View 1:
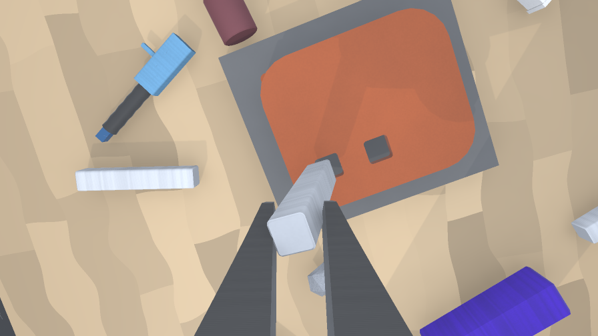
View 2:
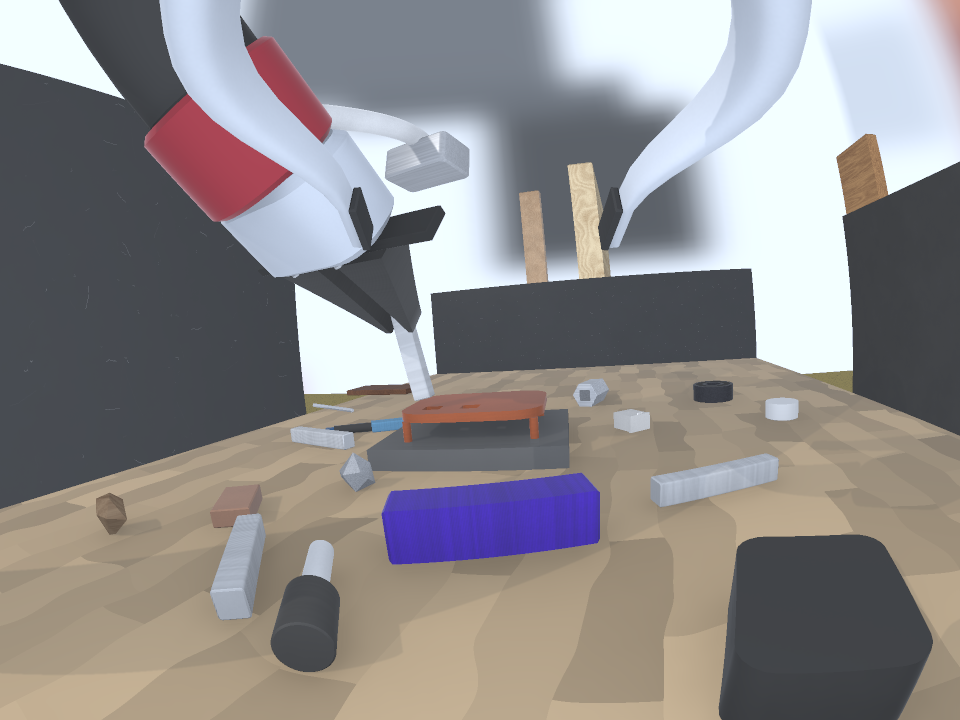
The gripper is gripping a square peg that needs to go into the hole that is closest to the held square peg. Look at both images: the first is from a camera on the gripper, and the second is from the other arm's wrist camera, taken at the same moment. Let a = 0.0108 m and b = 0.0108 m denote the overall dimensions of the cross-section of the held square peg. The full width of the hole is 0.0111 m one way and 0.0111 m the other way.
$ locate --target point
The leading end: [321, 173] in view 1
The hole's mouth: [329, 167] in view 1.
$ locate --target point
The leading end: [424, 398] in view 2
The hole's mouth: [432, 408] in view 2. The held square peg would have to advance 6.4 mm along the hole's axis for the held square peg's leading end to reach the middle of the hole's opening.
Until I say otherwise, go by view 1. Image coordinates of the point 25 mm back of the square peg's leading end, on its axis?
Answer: [312, 191]
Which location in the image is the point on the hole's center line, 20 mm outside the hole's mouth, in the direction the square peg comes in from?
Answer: [333, 176]
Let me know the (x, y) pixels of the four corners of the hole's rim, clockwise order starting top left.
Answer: [313, 160], [336, 152], [344, 174], [322, 182]
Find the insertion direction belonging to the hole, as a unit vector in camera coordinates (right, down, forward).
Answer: [0.01, -0.16, 0.99]
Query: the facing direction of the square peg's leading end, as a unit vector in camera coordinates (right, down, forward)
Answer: [0.19, -0.23, 0.95]
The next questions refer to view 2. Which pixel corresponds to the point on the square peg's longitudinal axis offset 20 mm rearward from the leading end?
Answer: [415, 366]
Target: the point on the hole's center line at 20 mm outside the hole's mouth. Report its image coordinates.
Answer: [429, 375]
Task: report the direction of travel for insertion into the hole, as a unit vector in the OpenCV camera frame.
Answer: [0.08, 0.99, 0.07]
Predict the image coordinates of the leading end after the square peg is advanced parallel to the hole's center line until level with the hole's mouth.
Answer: [425, 408]
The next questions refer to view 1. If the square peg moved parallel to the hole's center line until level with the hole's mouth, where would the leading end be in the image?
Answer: [320, 170]
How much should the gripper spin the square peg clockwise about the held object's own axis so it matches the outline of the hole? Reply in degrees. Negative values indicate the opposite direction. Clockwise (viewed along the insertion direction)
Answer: -2
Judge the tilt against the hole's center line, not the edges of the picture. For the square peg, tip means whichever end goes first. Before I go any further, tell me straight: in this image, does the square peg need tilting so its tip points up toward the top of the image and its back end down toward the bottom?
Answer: No
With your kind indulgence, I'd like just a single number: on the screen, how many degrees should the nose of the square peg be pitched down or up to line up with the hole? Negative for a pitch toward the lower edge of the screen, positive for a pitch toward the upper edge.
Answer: -4°
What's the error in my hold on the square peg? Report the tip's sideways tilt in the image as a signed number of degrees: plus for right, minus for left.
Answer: 10°
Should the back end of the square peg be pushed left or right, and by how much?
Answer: Right, 10°
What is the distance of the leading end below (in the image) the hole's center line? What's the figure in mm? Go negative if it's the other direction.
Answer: 1.5
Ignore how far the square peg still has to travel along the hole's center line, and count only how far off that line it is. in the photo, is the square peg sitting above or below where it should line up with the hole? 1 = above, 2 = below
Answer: 2
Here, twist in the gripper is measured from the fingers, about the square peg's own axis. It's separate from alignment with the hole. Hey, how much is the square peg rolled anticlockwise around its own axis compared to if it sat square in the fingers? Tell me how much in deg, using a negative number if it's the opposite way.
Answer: 19
